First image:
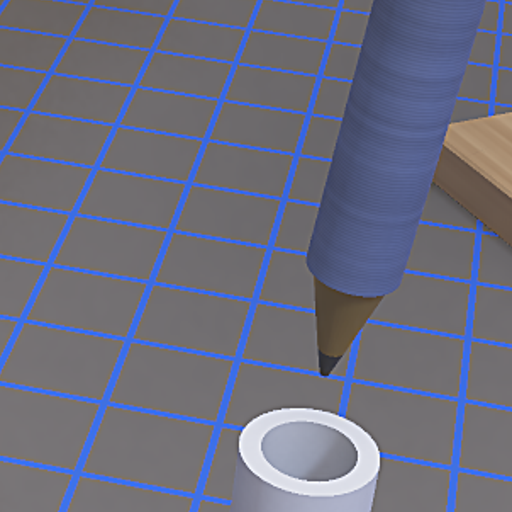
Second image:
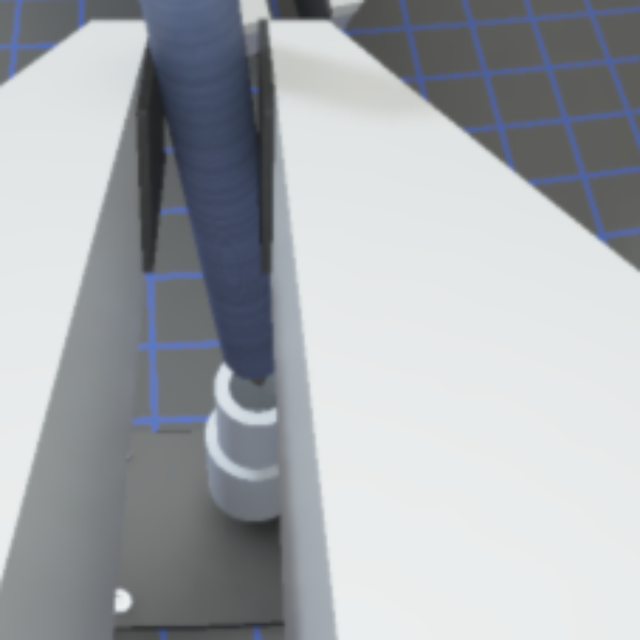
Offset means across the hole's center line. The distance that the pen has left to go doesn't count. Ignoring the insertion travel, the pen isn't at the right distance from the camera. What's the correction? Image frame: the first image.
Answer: Bring it closer to the camera.
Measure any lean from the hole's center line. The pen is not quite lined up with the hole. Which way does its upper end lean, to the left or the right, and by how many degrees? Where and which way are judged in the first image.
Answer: To the right, 5.1°
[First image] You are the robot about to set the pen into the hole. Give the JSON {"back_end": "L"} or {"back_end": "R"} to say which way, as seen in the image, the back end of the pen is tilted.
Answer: {"back_end": "R"}
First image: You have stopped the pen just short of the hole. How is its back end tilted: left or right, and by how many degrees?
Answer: Right, 5.1°
